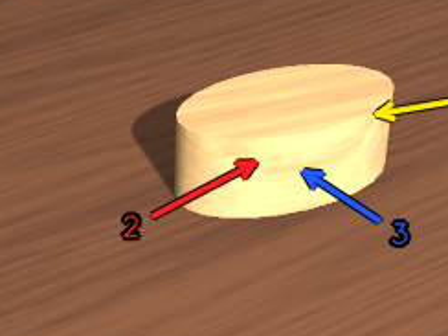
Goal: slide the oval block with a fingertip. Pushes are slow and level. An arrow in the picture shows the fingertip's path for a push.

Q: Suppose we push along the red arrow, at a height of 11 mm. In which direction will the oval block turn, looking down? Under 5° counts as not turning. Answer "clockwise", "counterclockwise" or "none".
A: clockwise
